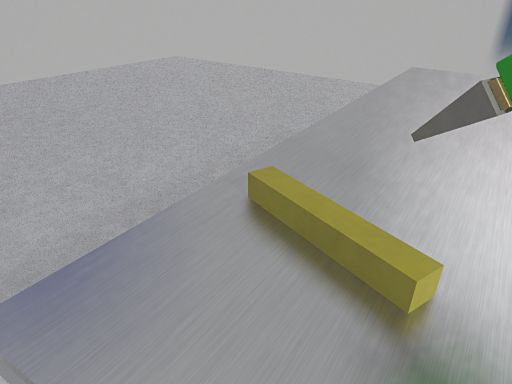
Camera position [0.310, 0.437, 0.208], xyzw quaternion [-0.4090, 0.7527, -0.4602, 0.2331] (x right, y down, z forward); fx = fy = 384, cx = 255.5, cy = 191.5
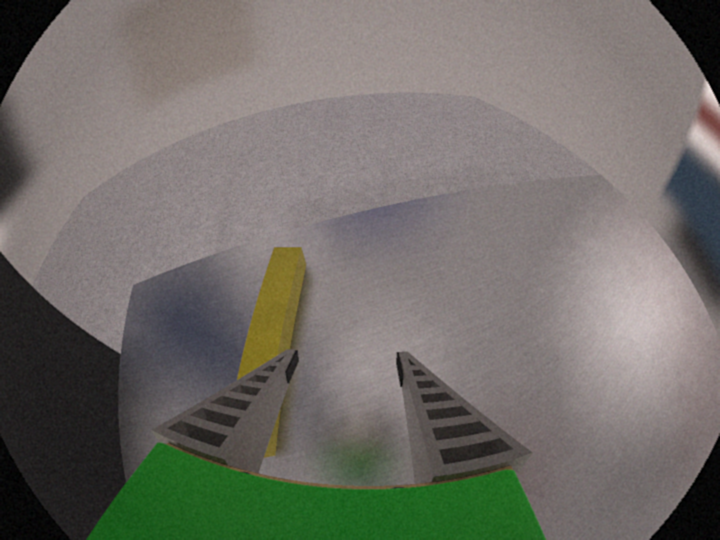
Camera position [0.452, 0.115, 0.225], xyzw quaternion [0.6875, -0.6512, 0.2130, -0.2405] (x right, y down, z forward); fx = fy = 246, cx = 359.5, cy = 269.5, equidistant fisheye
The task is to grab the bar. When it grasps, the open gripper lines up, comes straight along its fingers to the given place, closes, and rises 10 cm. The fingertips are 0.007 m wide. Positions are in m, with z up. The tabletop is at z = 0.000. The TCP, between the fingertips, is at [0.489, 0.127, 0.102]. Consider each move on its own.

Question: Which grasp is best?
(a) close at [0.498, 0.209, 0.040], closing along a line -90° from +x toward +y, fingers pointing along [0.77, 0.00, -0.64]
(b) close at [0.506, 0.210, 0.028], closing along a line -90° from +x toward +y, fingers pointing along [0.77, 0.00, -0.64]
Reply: (b)

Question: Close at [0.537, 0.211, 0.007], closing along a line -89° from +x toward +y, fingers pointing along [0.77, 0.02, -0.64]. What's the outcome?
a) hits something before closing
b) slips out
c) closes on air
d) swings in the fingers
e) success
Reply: e

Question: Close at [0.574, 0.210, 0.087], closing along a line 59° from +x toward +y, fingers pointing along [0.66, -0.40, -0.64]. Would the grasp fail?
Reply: Yes.

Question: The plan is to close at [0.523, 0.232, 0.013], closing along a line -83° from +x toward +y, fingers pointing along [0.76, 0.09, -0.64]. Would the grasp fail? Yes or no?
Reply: Yes

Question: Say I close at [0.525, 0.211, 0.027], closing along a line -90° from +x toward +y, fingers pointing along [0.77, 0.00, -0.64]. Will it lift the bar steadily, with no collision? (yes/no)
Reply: yes

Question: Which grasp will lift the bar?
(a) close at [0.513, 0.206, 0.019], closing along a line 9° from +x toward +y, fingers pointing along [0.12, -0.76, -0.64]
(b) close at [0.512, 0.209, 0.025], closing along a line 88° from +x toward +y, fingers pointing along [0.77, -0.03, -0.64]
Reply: (b)

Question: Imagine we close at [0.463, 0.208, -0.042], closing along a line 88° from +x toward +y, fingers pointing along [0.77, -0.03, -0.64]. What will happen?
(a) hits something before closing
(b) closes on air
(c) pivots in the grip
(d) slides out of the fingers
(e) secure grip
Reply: a
